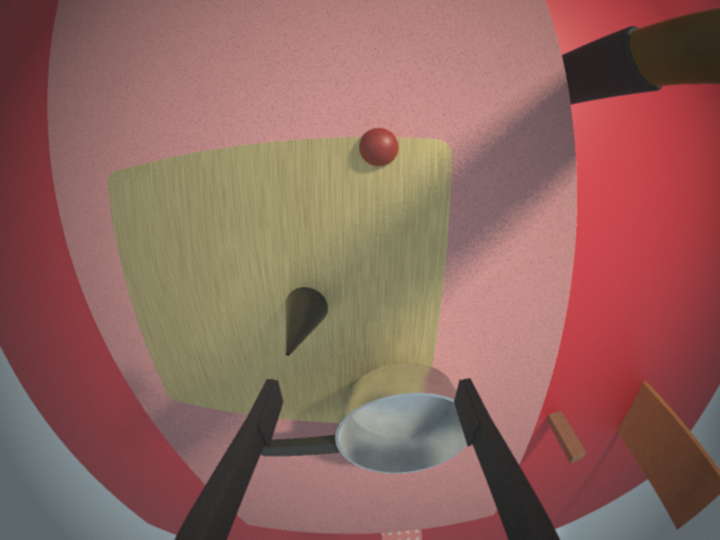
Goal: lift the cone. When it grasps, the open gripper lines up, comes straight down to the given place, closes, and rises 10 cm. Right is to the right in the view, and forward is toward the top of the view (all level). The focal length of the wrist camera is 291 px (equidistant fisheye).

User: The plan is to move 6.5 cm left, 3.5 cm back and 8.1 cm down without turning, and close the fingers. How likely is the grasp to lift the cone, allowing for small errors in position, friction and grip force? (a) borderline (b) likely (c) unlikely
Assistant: b
